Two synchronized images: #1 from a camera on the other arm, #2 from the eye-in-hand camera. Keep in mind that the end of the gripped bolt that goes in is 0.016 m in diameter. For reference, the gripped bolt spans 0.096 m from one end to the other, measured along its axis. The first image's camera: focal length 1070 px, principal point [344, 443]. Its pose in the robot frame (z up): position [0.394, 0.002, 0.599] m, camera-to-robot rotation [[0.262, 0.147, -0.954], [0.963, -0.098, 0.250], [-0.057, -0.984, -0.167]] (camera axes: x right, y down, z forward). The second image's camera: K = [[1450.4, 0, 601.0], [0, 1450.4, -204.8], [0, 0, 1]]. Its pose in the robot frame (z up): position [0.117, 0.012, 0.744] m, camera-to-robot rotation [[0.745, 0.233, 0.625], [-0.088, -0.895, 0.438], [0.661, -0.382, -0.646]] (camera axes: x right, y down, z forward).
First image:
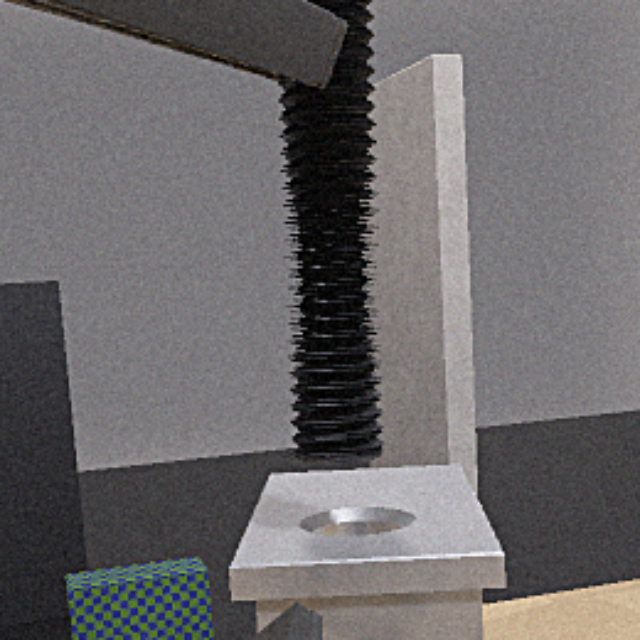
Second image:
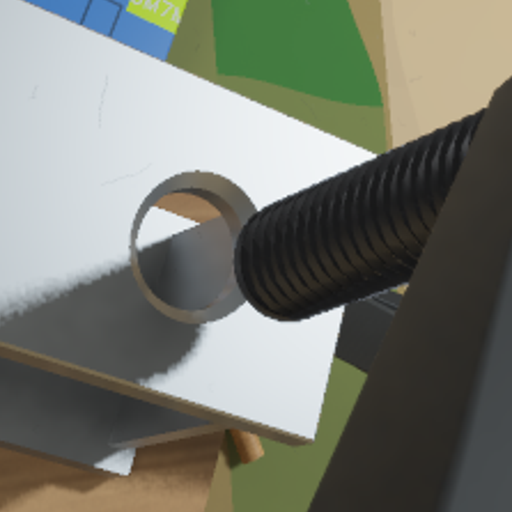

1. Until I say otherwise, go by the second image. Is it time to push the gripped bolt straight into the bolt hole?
Not yet. Move the gripped bolt 5.9 mm toward the top of the picture and 4.0 mm to the near side. Then guide it straight in.
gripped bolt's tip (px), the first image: [338, 457]
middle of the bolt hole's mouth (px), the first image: [357, 520]
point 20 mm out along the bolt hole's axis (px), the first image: [350, 409]
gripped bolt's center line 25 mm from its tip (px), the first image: [333, 308]
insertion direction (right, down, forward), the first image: [0.06, 0.98, 0.17]
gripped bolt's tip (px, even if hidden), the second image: [283, 262]
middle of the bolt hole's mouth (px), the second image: [199, 245]
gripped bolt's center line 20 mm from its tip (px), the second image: [365, 230]
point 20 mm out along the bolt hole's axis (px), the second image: [274, 217]
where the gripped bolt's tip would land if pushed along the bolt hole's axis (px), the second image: [236, 278]
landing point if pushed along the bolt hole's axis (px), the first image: [342, 530]
